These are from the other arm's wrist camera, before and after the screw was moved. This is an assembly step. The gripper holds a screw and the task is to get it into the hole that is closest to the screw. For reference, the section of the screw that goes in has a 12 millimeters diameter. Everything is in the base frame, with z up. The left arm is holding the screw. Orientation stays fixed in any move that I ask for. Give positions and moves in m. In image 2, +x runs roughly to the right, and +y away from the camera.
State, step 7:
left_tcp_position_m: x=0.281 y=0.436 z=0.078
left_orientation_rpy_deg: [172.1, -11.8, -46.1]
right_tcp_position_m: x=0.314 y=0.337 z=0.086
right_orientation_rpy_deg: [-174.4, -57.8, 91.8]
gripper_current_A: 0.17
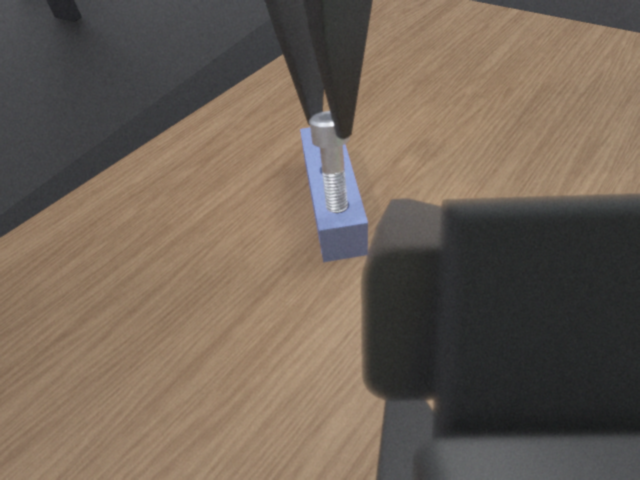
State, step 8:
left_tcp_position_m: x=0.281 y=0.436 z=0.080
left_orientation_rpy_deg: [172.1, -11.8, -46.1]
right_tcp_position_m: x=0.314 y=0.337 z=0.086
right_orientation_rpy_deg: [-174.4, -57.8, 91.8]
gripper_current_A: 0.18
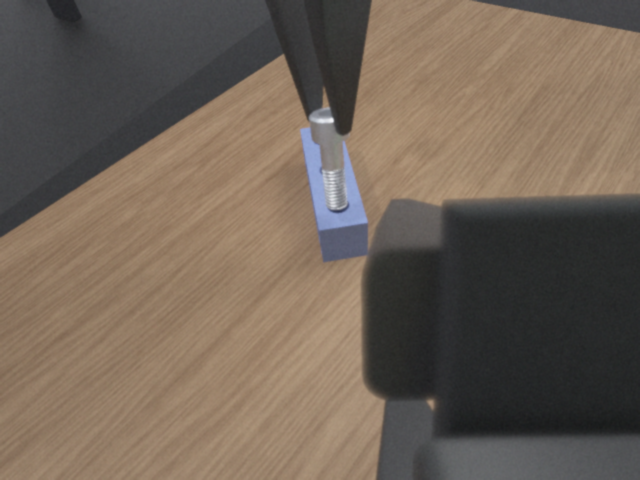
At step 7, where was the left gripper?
x=0.281 y=0.436 z=0.078
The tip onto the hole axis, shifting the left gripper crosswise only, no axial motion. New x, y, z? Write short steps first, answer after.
Now at x=0.281 y=0.436 z=0.080
Move by x=-0.001 y=0.010 z=0.000
x: 0.281 - 0.001 = 0.280
y: 0.436 + 0.010 = 0.446
z: 0.080 + 0.000 = 0.080
Answer: x=0.280 y=0.446 z=0.080
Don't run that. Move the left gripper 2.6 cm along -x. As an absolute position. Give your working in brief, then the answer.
Now at x=0.281 y=0.436 z=0.080
Move by x=-0.026 y=0.000 z=0.000
x: 0.281 - 0.026 = 0.255
y: 0.436 + 0.000 = 0.436
z: 0.080 + 0.000 = 0.080
Answer: x=0.255 y=0.436 z=0.080
